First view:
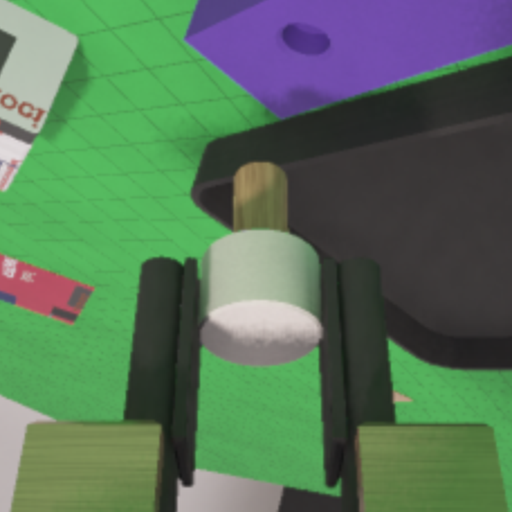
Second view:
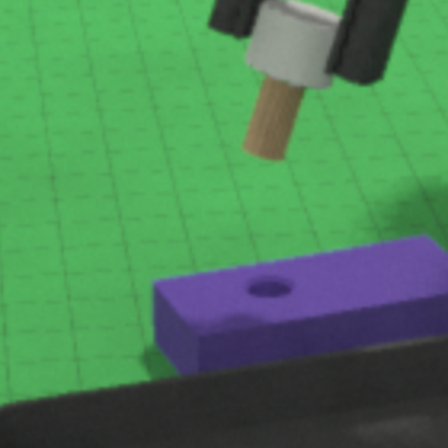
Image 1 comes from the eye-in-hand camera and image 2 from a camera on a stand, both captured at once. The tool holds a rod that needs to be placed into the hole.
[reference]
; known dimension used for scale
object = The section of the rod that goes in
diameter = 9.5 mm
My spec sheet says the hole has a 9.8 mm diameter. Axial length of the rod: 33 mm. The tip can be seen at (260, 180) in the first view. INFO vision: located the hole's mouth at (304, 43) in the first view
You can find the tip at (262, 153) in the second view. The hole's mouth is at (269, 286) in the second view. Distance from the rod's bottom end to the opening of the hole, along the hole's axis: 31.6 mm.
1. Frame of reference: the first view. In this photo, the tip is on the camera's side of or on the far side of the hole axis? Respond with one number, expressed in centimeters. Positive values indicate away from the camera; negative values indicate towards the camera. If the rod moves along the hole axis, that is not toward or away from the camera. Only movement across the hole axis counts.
0.0
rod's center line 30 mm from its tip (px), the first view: (260, 321)
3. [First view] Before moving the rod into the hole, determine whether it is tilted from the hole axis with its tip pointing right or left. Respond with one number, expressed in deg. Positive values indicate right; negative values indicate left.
-12
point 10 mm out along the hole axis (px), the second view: (268, 245)
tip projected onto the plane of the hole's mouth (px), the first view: (300, 42)
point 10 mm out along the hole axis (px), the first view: (292, 84)
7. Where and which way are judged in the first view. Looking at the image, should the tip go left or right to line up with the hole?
right
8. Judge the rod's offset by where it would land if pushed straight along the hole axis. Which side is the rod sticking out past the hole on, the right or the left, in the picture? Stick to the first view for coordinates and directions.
left
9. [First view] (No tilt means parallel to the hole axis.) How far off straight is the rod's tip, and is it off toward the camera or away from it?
16°, away from the camera
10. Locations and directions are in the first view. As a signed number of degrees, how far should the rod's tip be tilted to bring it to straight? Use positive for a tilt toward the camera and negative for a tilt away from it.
+16°
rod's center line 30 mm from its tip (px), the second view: (303, 24)
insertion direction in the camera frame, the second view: [0.05, 0.95, 0.30]
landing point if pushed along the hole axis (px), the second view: (265, 285)
